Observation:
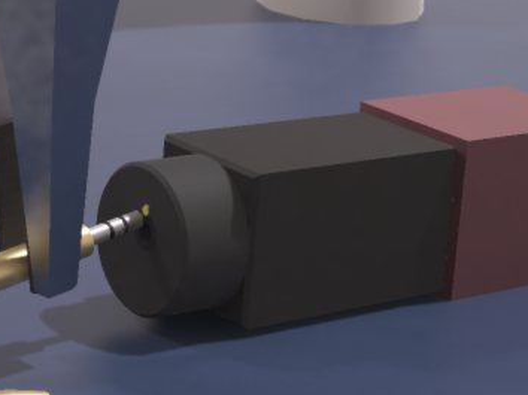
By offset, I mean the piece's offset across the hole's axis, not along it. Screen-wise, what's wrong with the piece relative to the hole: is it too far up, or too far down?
It's too far up on the screen.
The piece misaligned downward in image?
No
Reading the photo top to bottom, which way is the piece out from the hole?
Toward the top
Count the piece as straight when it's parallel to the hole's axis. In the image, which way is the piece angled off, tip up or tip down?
Tip up
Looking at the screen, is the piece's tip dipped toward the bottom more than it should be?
No
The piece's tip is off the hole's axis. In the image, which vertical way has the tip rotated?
Up
